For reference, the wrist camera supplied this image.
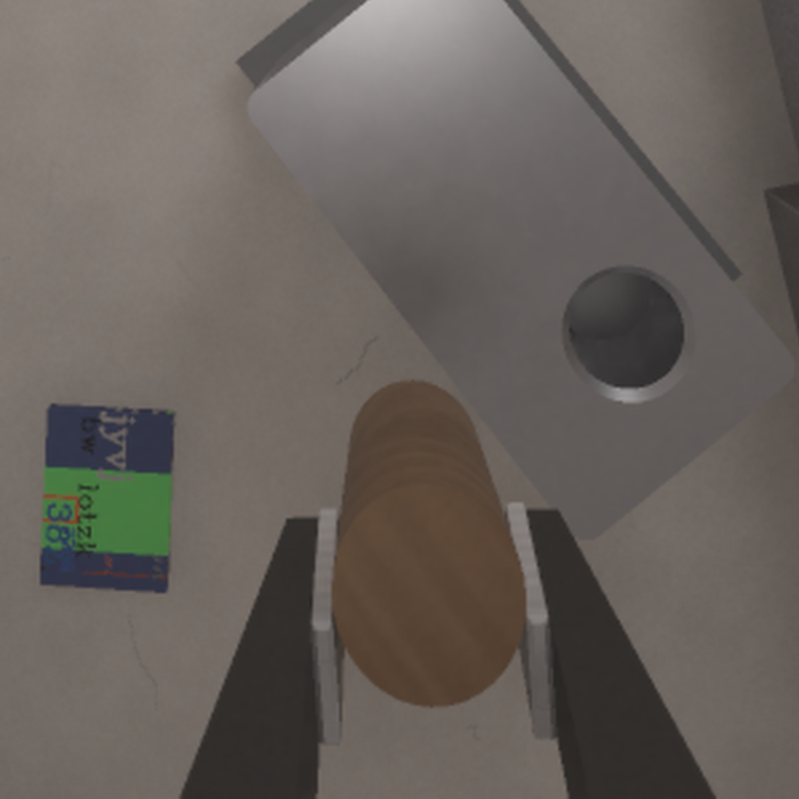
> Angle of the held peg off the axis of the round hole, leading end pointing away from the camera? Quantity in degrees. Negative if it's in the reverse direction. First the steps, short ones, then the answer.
If it were straight, the held peg would be seen about 24° from end-on
It's seen about 12° from end-on
Its tail end leans 24 - 12 = 12° nearer to the camera, so its leading end points further from the camera
So: 12
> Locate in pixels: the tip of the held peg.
(414, 451)
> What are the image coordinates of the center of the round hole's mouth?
(628, 333)
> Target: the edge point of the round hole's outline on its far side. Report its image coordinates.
(648, 390)
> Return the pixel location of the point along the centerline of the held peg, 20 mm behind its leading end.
(418, 499)
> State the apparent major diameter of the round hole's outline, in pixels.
119
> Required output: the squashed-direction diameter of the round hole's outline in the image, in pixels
113
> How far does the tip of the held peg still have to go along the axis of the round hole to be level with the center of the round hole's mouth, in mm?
25.5 mm
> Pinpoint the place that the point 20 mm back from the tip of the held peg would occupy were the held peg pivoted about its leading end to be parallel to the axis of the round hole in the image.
(420, 543)
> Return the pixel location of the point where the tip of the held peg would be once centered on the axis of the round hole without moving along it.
(677, 412)
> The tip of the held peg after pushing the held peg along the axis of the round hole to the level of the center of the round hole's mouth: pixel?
(407, 367)
